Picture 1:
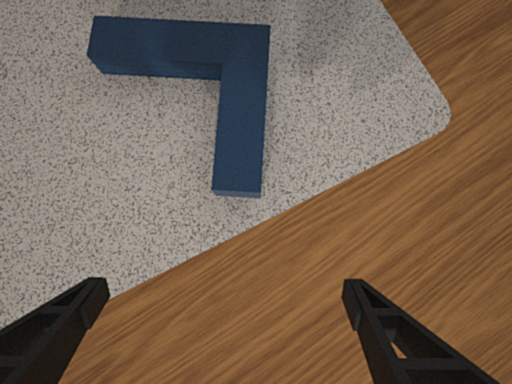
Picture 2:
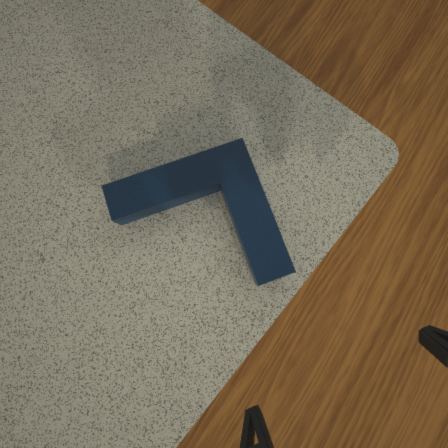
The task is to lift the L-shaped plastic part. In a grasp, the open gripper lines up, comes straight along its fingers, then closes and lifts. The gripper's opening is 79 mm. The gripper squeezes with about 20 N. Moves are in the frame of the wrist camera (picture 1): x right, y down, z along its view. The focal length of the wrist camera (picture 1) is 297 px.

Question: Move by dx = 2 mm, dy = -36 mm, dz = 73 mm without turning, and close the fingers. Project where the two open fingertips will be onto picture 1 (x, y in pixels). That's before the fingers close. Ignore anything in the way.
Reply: (173, 185) and (308, 186)

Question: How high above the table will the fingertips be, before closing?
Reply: 7 mm

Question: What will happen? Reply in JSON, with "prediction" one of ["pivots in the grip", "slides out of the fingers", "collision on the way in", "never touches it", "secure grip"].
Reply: {"prediction": "secure grip"}
